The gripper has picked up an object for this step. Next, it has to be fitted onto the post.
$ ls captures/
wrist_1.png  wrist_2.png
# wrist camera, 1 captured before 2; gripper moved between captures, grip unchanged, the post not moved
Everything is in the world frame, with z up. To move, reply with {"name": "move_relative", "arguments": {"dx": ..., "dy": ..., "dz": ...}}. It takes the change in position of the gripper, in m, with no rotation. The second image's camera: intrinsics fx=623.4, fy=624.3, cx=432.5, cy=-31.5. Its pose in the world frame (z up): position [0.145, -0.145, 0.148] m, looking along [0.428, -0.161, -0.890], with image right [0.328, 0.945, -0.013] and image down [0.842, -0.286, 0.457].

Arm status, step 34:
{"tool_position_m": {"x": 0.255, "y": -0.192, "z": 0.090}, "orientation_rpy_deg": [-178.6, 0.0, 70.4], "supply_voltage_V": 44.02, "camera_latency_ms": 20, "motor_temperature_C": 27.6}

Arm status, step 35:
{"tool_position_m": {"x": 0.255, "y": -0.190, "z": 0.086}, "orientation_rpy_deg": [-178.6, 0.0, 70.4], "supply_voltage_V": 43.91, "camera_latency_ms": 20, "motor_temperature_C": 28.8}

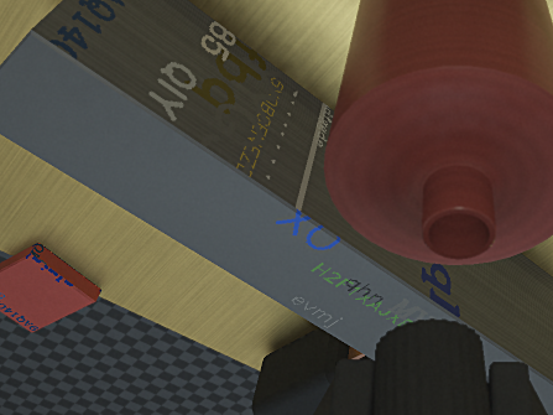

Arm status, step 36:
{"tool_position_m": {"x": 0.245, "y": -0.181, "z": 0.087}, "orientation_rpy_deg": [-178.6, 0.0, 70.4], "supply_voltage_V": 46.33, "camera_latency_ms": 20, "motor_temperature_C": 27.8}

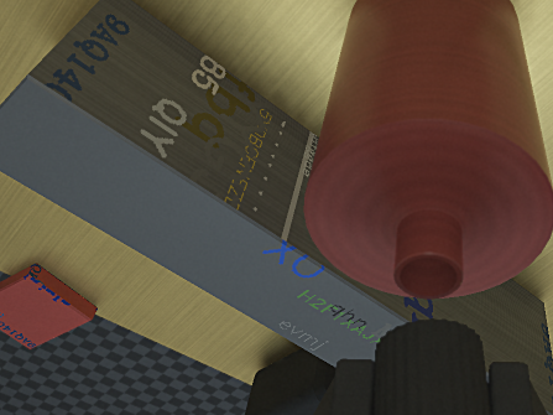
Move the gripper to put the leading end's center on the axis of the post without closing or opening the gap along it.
{"name": "move_relative", "arguments": {"dx": -0.006, "dy": 0.002, "dz": 0.000}}
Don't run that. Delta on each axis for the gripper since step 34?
{"x": -0.010, "y": 0.011, "z": -0.003}
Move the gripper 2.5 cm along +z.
{"name": "move_relative", "arguments": {"dx": 0.000, "dy": 0.000, "dz": 0.025}}
